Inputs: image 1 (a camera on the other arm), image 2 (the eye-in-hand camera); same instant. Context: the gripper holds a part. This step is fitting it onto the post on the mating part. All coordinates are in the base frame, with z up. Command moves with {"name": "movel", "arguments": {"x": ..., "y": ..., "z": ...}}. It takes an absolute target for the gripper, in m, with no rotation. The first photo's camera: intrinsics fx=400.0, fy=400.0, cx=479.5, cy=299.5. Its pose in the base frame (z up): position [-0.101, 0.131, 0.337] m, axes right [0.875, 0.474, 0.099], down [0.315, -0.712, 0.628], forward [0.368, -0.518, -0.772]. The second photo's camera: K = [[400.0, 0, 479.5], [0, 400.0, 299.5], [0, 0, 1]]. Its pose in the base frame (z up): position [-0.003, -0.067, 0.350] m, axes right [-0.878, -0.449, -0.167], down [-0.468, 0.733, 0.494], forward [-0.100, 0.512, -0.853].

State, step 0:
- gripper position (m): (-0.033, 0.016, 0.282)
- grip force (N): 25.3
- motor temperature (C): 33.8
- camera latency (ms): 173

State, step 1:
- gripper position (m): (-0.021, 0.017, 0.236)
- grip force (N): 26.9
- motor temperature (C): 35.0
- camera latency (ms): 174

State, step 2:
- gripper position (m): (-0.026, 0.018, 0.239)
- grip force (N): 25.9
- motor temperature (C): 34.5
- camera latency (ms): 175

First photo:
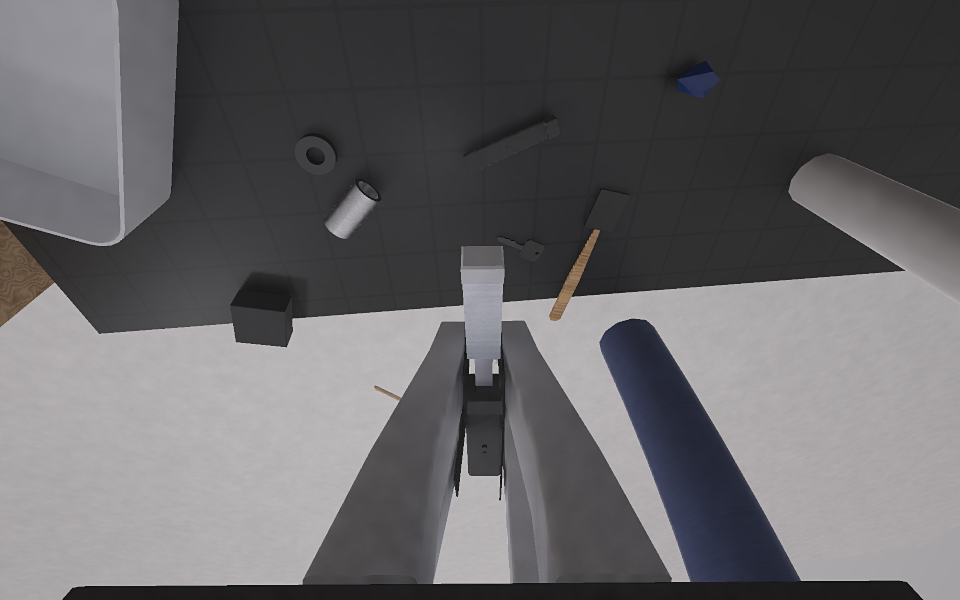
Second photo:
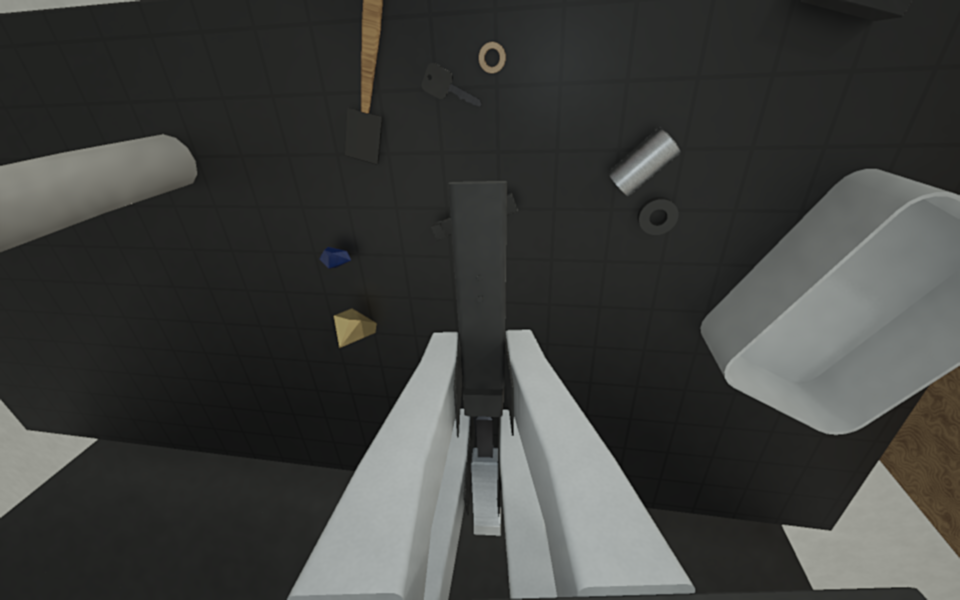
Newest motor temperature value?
34.5 C
